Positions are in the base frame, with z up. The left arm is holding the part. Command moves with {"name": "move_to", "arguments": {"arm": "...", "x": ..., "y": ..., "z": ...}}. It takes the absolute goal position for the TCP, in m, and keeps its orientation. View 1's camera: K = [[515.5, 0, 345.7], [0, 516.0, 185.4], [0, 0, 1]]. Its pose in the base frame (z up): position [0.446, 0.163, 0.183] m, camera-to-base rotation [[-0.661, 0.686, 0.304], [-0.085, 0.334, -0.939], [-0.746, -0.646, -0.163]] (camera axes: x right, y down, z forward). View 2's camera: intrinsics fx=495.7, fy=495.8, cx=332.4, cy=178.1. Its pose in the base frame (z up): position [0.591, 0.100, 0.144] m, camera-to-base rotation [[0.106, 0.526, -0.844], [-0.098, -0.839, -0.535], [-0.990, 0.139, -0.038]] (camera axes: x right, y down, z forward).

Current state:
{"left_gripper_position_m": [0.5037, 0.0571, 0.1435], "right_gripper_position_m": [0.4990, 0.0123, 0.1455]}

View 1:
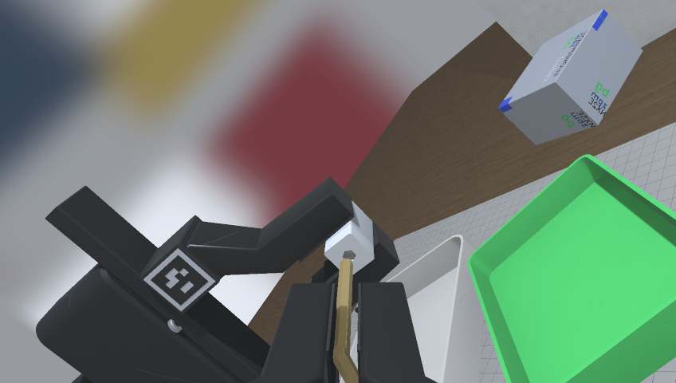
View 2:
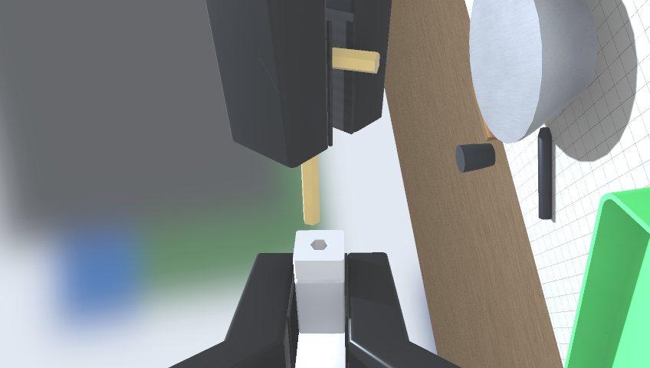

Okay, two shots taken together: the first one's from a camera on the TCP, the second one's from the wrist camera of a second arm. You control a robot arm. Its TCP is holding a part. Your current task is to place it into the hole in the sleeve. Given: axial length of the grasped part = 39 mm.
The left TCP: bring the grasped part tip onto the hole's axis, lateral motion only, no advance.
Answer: {"name": "move_to", "arguments": {"arm": "left", "x": 0.5043, "y": 0.0570, "z": 0.1421}}
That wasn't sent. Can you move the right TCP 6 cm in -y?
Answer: {"name": "move_to", "arguments": {"arm": "right", "x": 0.4990, "y": -0.0477, "z": 0.1455}}
